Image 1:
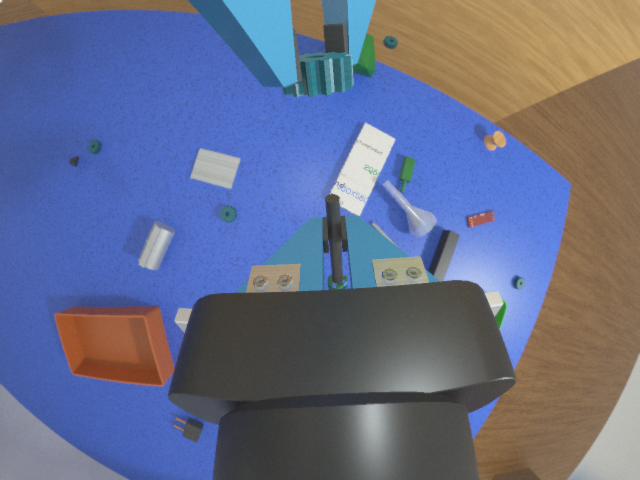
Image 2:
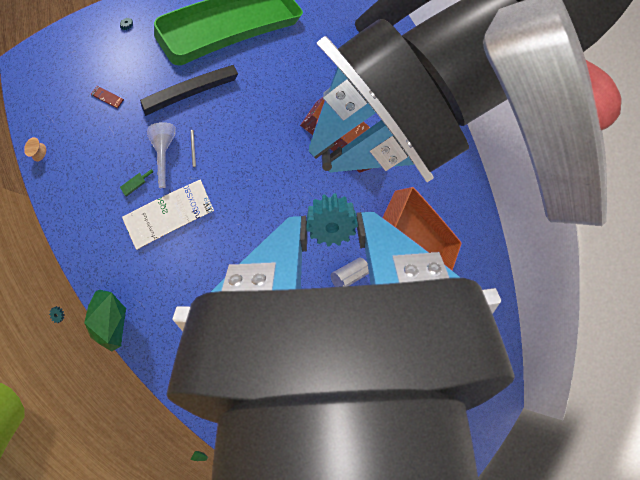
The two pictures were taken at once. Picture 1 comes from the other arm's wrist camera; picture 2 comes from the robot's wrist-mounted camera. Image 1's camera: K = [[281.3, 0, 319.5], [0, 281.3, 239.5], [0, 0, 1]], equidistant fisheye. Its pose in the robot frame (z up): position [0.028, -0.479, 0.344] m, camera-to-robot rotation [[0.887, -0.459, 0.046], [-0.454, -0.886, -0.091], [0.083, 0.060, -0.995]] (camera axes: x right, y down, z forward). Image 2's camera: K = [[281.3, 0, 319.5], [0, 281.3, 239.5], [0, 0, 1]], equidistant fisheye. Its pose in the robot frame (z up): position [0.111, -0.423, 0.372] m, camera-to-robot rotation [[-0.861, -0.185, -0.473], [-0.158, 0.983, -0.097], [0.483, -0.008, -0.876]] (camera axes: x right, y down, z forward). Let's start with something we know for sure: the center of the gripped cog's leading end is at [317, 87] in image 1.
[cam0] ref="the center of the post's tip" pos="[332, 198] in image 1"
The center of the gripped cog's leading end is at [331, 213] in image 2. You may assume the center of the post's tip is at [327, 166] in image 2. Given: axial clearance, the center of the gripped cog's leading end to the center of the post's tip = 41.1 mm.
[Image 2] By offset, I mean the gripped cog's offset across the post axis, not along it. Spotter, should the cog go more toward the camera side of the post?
Yes
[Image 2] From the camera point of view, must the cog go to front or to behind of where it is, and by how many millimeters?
To front, 2.0 mm
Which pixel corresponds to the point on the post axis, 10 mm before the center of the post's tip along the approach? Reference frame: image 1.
[330, 175]
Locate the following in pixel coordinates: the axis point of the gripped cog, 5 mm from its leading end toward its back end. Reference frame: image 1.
[316, 71]
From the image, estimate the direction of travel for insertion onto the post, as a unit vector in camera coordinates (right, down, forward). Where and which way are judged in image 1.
[0.09, 0.70, 0.71]
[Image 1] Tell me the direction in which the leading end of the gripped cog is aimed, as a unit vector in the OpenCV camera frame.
[0.09, 0.71, 0.70]
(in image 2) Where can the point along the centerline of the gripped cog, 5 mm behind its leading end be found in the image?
[331, 220]
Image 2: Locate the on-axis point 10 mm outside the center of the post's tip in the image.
[327, 175]
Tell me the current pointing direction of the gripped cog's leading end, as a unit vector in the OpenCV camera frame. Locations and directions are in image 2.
[-0.01, -0.68, 0.74]
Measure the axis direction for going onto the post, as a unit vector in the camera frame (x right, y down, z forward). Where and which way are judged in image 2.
[-0.02, -0.67, 0.75]
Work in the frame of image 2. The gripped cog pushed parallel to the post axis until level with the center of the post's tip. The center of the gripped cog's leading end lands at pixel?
[327, 169]
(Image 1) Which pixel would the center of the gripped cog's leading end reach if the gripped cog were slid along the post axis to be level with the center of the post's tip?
[327, 196]
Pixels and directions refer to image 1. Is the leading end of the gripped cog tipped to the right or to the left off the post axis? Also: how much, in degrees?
0 degrees
